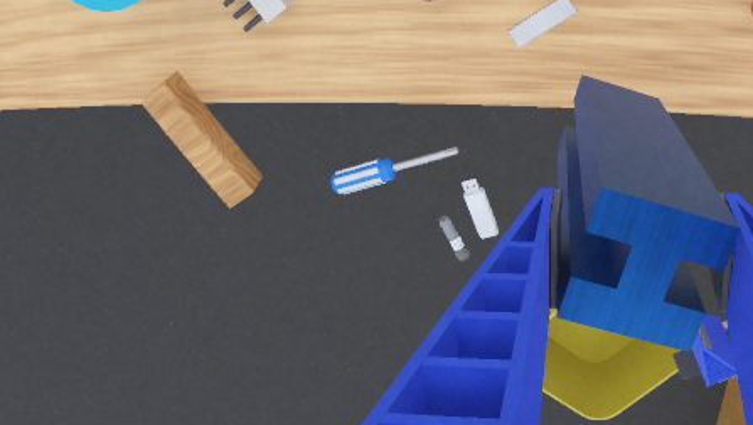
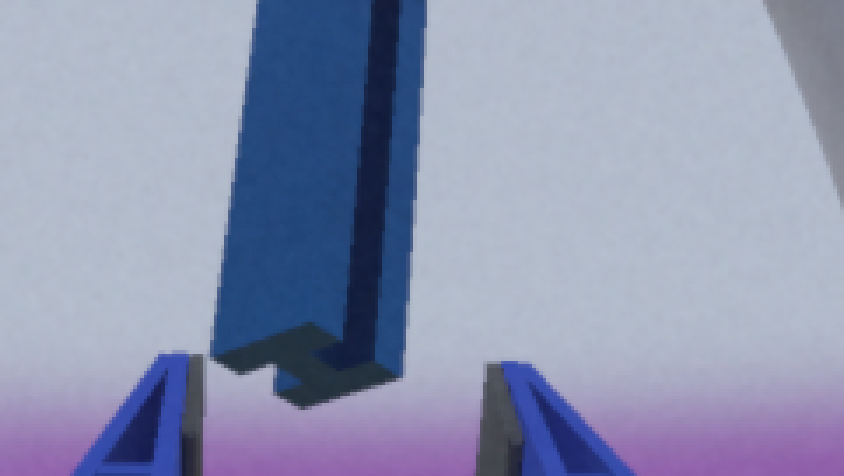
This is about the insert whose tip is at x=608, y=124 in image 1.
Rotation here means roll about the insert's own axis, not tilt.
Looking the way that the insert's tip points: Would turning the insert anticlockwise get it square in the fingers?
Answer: Yes
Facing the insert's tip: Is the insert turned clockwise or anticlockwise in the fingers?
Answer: Anticlockwise
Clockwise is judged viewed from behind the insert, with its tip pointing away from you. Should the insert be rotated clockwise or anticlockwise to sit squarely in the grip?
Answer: Anticlockwise
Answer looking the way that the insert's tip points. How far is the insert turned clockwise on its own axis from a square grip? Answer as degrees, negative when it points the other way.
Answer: 16
